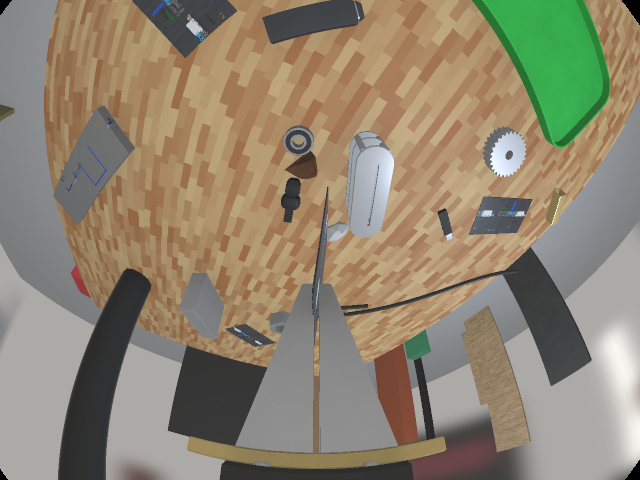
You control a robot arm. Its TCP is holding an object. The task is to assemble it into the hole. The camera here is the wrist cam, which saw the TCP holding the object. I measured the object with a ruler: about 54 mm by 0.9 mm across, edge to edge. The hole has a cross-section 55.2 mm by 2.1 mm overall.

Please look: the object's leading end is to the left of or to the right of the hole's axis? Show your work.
Tip at (327, 218), hole at (373, 197)
Gap along the axis ≈ 11.4 mm
Pushed straight in, it lands at (326, 209)
Its miss has a component of 48.2 px to the left
Scale that way ≈ 1.31 px/mm
Offset = 48.2 / 1.31 = 36.8 mm
Final answer: left
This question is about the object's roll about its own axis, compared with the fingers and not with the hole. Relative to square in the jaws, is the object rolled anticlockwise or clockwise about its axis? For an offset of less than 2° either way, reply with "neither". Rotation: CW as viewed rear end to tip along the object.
neither
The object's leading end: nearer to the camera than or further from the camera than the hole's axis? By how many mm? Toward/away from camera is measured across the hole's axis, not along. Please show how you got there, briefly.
Tip at (327, 218), hole at (373, 197)
Gap along the axis ≈ 11.4 mm
Pushed straight in, it lands at (326, 209)
Its miss has a component of 3.0 px further from the camera
Scale that way ≈ 1.08 px/mm
Offset = 3.0 / 1.08 = 2.8 mm
Final answer: further, 2.8 mm
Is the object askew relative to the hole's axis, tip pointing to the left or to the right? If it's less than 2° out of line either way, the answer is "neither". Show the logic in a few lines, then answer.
Tip at (327, 218)
50 mm back along its center line: (320, 269)
If it were straight, that would be at (329, 269)
The difference has a component of 8.8 px to the left
At about 1.7 px/mm, that's 8.8 / 1.7 = 5.2 mm
Its rear end leans asin(5.2 / 50) = 6° that way, so its tip points to the right
Final answer: right
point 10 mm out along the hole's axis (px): (375, 204)
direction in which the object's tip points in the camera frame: [0.11, -0.67, 0.73]
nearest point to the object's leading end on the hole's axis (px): (376, 205)
